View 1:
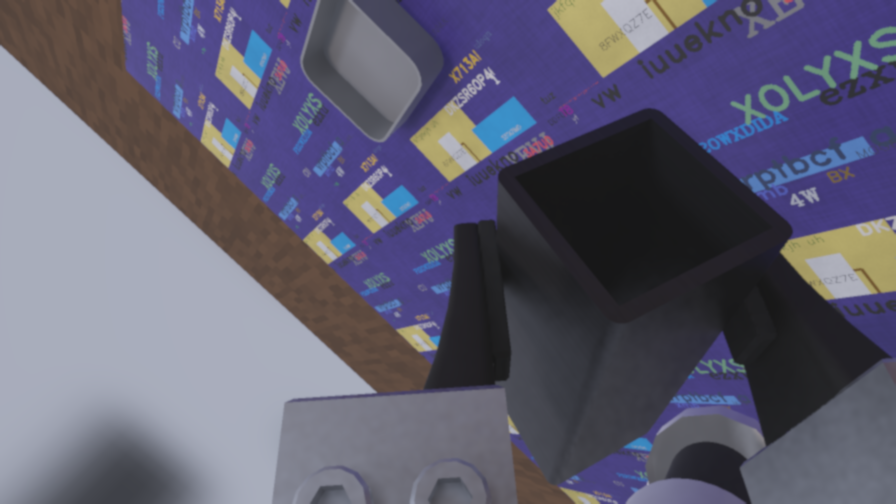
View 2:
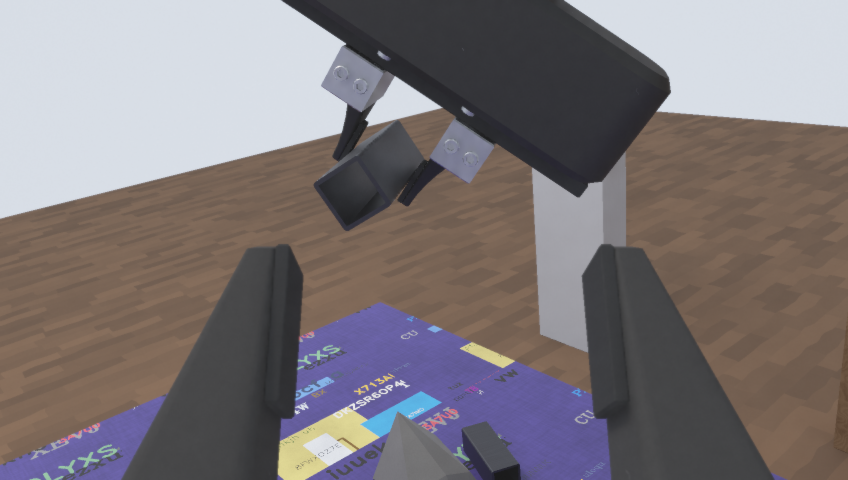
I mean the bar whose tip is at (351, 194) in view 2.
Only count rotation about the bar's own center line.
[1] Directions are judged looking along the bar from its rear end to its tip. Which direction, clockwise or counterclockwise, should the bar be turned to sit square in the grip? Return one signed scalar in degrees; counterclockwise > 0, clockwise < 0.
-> -24
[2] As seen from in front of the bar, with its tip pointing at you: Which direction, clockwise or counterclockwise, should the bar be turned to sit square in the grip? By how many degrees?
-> Counterclockwise, 24°
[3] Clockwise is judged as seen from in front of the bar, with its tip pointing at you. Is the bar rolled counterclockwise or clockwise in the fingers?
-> Clockwise
